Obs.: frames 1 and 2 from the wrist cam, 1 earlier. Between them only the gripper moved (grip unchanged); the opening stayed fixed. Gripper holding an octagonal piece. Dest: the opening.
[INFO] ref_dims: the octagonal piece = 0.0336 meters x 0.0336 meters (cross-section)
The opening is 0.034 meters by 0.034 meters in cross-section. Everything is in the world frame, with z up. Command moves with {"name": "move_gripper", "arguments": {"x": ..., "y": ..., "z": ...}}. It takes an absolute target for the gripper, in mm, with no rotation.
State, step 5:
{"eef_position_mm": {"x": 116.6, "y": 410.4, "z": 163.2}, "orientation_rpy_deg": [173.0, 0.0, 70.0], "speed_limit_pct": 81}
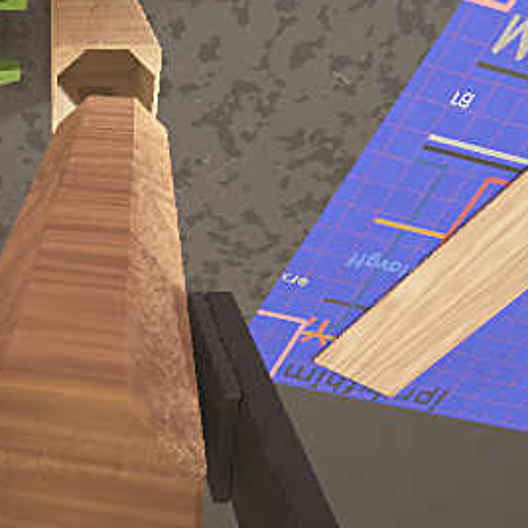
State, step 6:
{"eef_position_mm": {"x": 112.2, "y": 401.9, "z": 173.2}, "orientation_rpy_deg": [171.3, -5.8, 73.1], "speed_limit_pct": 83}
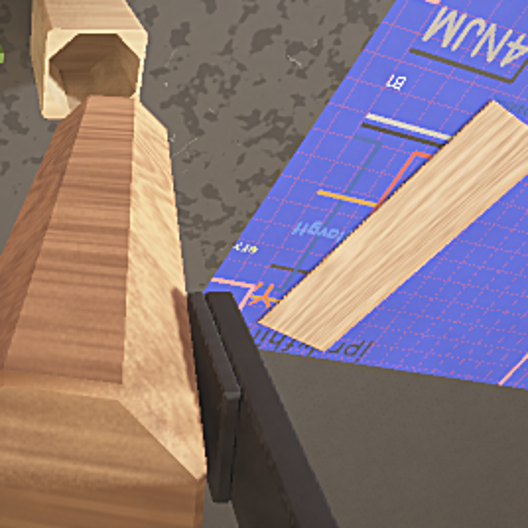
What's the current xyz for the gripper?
{"x": 112.2, "y": 401.9, "z": 173.2}
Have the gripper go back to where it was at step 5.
{"name": "move_gripper", "arguments": {"x": 116.6, "y": 410.4, "z": 163.2}}
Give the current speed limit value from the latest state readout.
83%
